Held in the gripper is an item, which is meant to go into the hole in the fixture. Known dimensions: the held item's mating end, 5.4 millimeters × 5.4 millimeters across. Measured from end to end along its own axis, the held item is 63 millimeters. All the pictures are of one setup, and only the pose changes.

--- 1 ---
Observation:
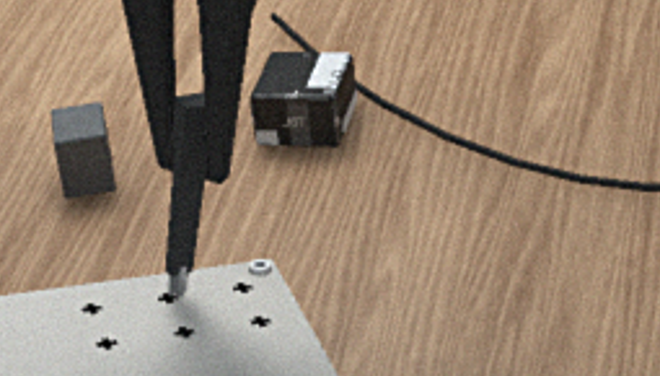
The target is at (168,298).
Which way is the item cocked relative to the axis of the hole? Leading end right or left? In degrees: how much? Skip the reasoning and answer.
left, 5°

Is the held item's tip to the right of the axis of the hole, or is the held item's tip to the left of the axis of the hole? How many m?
right, 0.0024 m

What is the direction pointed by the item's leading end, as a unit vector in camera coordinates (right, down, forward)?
[-0.13, 0.82, 0.56]

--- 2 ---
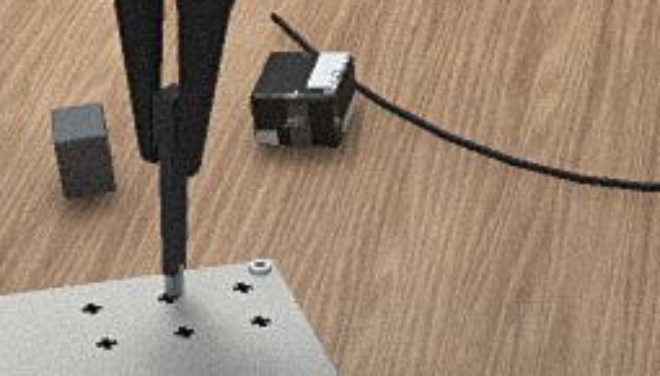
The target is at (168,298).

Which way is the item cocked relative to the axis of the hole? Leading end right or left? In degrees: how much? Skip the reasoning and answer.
right, 1°

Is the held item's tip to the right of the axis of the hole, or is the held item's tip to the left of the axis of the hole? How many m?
right, 0.0019 m

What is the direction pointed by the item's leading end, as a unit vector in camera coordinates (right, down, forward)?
[-0.03, 0.87, 0.49]

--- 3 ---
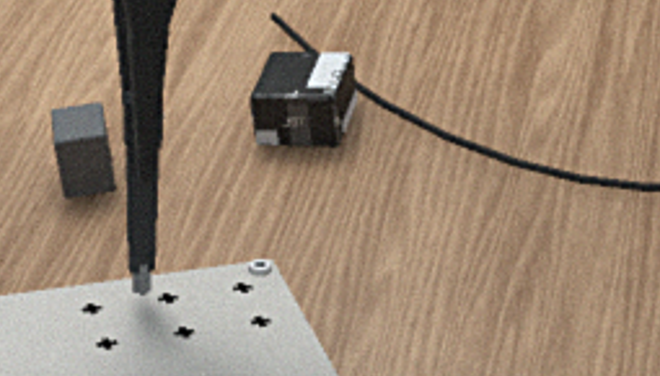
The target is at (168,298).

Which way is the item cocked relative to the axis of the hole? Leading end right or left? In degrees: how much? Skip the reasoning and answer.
left, 1°

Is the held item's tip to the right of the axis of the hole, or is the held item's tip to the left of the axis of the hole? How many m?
left, 0.0075 m

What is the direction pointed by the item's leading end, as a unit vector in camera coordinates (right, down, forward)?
[-0.06, 0.82, 0.57]

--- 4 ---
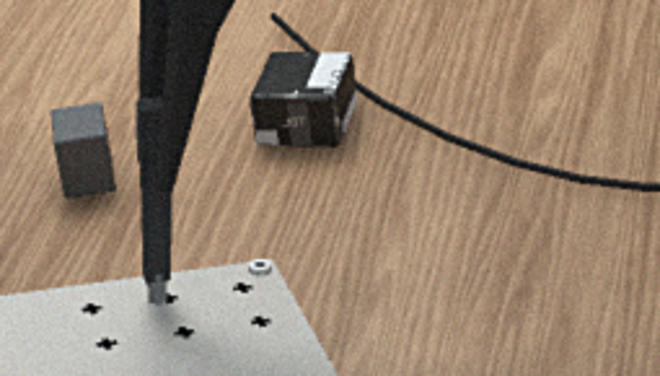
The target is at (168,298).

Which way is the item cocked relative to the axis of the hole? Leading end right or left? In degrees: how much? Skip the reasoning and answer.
0°

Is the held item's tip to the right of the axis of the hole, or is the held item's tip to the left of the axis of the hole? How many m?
left, 0.0032 m

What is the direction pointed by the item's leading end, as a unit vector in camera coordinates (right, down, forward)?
[-0.04, 0.84, 0.54]

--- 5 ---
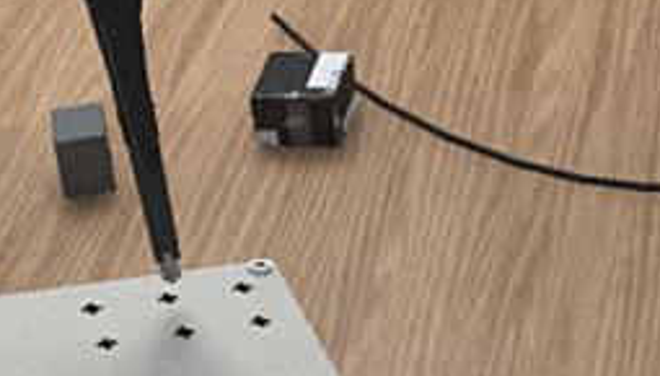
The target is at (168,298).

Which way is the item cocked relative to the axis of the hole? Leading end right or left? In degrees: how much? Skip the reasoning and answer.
right, 10°

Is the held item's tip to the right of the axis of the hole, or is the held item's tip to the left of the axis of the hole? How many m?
right, 0.0011 m

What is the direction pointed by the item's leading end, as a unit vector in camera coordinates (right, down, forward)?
[0.13, 0.79, 0.60]

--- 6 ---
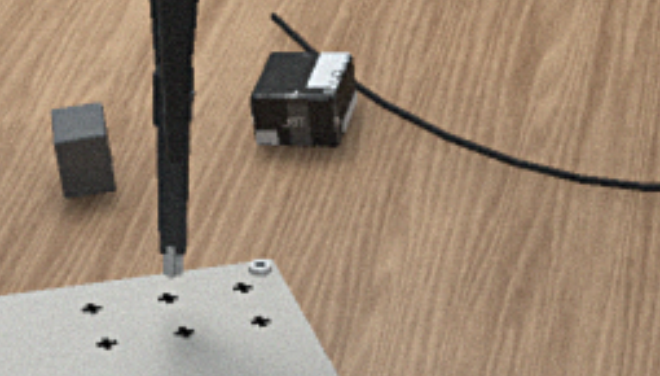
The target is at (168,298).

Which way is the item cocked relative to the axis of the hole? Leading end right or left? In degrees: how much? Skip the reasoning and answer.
0°

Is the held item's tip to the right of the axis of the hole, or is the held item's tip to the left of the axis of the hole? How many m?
right, 0.0013 m

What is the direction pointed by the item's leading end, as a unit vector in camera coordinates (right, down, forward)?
[-0.04, 0.84, 0.54]
